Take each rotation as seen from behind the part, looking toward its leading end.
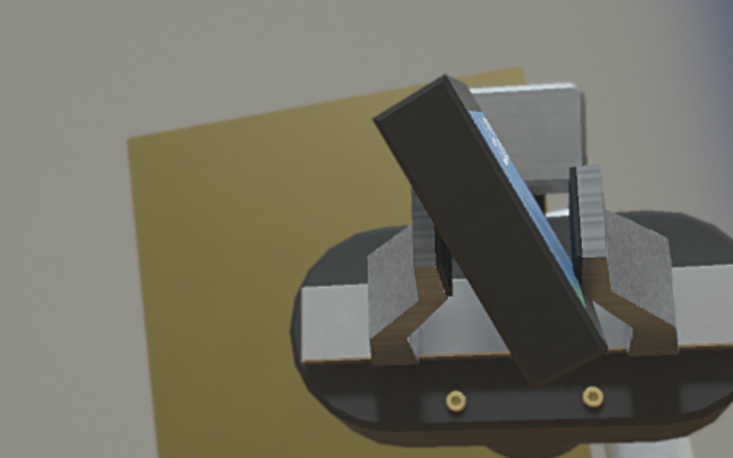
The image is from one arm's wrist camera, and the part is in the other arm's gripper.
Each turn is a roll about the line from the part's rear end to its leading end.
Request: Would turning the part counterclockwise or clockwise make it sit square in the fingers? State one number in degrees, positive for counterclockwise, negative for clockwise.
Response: +27
